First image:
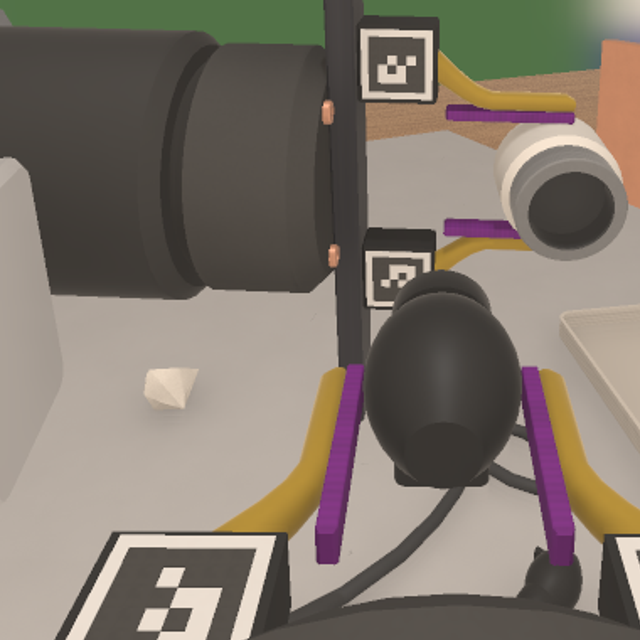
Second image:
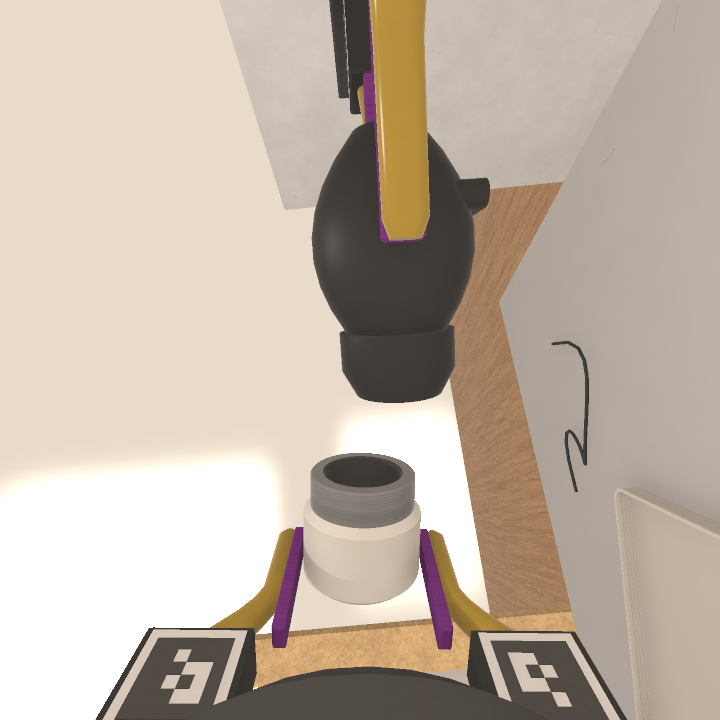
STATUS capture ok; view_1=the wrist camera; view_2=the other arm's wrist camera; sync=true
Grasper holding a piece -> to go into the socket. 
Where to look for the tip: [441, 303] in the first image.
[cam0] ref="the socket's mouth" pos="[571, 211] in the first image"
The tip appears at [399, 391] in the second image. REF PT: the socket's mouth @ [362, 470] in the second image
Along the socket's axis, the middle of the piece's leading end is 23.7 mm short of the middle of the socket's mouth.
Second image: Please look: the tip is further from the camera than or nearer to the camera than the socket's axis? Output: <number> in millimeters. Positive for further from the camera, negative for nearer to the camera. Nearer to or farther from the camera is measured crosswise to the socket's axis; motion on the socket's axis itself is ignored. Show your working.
The second image: tip at [399, 391], socket at [362, 470]
The first image: tip at [441, 303], socket at [571, 211]
Let g be the gap along the axis, d the offset away from the second image's camera, and s the offset to the right in the second image
s ≈ 6.1 mm
In the second image it looks 11.5 mm out along the axis: 0.92 g + 0.38 d - 0.01 s = 11.5
In the first image it looks -26.5 mm across the axis (right is positive): 0.86 d - 0.51 s = -26.5
Solving: g = 23.8 mm, d = -27.2 mm
So: -27.2
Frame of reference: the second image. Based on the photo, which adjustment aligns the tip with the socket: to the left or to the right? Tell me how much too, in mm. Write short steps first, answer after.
Tip at [399, 391], socket at [362, 470]
Gap along the axis ≈ 23.7 mm
Pushed straight in, it lands at [394, 539]
Its miss has a component of 32.2 px to the right
Scale that way ≈ 5.28 px/mm
Offset = 32.2 / 5.28 = 6.1 mm
So: Left, 6.1 mm
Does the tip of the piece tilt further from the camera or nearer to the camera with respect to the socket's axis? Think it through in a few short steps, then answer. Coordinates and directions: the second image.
If it were straight, the piece would be seen about 78° from end-on
It's seen about 76° from end-on
Its tail end leans 78 - 76 = 2° nearer to the camera, so its tip points further from the camera
So: Further
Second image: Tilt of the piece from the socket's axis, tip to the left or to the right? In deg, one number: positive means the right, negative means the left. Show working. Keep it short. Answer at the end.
Tip at [399, 391]
20 mm back along its center line: [392, 252]
If it were straight, that would be at [403, 252]
The difference has a component of 11.2 px to the left
At about 7.14 px/mm, that's 11.2 / 7.14 = 1.6 mm
Its tail end leans asin(1.6 / 20) = 5° that way, so its tip points to the right
So: 5
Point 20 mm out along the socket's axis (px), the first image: [597, 265]
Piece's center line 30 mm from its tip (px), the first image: [443, 425]
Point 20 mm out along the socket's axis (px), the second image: [364, 382]
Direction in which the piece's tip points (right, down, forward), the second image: [0.06, 0.98, 0.19]
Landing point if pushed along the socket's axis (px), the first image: [435, 233]
